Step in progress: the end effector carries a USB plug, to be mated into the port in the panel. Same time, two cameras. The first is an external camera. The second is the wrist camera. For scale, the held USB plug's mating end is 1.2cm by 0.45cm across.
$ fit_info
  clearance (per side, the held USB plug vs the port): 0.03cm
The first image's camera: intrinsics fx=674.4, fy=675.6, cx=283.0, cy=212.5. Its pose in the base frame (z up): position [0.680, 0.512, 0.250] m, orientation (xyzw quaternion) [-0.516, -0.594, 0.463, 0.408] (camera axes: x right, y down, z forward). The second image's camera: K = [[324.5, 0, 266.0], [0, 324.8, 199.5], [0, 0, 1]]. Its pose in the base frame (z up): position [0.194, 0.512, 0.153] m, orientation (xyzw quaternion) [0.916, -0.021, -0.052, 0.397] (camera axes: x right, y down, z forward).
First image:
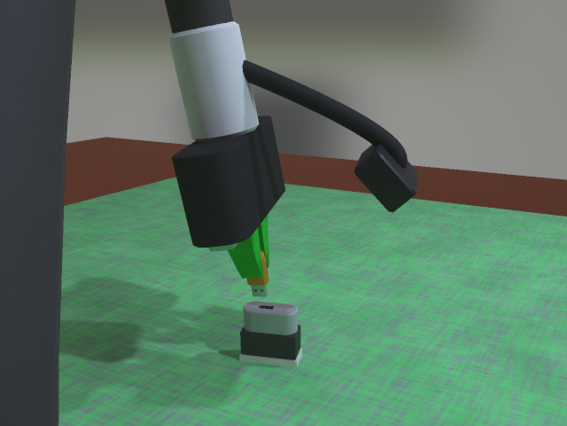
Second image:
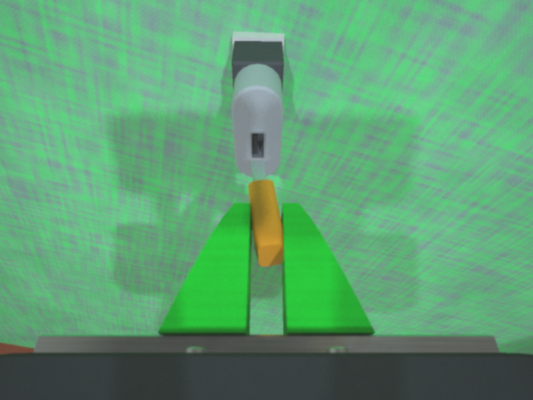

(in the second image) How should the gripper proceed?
Swing the USB plug's rear end 7.3° left and 4.8° to the near side, pivoting on its tip. Move the USB plug 4 mm to the near side. Then guide it straight in.
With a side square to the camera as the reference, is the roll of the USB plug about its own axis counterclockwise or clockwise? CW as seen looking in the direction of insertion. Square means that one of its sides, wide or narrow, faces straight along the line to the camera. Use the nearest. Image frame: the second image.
clockwise
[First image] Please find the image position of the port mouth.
(265, 307)
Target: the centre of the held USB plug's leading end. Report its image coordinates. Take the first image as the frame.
(260, 295)
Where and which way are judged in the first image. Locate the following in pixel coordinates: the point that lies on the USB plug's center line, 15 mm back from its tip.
(257, 279)
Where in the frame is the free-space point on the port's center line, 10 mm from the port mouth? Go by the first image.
(265, 295)
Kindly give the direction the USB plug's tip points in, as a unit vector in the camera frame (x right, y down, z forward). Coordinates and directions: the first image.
[0.13, 0.90, 0.41]
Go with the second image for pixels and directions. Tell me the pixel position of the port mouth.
(257, 146)
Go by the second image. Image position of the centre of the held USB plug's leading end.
(257, 170)
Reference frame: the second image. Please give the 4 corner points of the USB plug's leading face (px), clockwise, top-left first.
(251, 160), (262, 159), (263, 179), (252, 180)
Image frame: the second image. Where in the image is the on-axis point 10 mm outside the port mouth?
(257, 161)
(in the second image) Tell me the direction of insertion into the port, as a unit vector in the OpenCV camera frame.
[-0.01, -0.73, 0.68]
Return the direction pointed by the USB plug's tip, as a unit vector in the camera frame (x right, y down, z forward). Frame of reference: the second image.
[-0.13, -0.78, 0.61]
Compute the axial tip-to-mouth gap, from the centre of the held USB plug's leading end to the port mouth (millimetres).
10 mm
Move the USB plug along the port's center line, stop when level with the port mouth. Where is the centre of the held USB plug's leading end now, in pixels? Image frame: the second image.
(257, 154)
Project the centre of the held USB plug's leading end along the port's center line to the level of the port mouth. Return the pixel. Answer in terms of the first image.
(260, 306)
